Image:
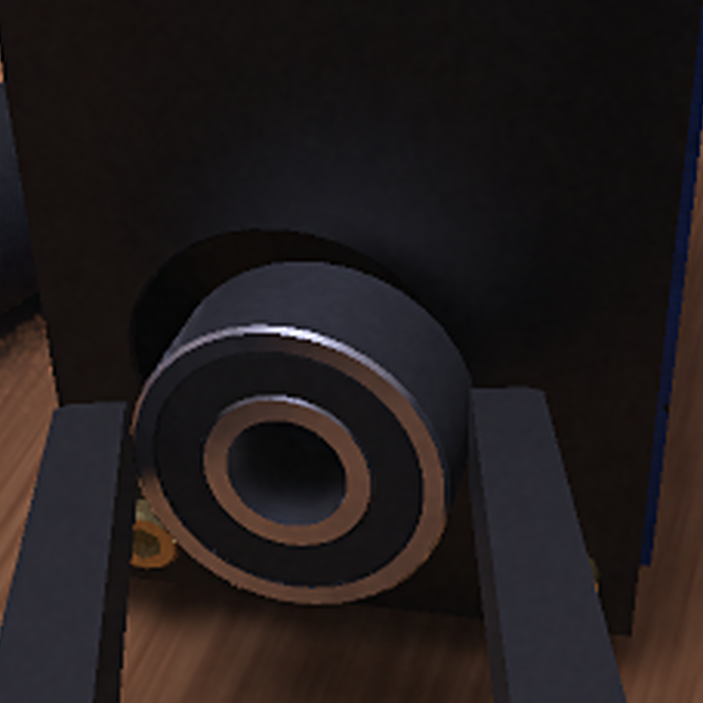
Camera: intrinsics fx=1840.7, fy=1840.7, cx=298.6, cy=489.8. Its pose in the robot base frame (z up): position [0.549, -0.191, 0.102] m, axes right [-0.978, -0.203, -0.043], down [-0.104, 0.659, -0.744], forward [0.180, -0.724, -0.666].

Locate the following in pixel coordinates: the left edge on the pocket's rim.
(135, 318)
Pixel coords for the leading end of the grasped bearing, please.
(322, 402)
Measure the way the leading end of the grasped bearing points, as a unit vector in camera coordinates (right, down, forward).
[0.27, -0.55, 0.79]
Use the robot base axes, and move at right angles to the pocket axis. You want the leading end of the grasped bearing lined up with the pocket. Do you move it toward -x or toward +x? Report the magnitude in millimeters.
+x, 3 mm
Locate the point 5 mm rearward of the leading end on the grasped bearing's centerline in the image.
(302, 442)
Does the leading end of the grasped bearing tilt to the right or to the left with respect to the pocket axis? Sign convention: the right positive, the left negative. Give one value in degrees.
6
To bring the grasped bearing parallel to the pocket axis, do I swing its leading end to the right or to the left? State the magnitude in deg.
left, 6 degrees
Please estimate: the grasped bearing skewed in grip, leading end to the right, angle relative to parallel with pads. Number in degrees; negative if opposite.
16
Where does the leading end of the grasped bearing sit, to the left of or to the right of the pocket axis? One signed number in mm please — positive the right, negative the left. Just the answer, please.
3
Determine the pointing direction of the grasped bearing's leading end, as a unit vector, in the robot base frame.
[-0.07, -0.99, -0.13]
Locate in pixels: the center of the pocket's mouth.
(288, 368)
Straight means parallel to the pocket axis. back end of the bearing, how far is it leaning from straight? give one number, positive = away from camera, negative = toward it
-6°
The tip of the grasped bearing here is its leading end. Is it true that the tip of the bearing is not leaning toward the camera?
Yes
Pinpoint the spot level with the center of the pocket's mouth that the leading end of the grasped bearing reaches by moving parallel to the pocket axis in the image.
(330, 377)
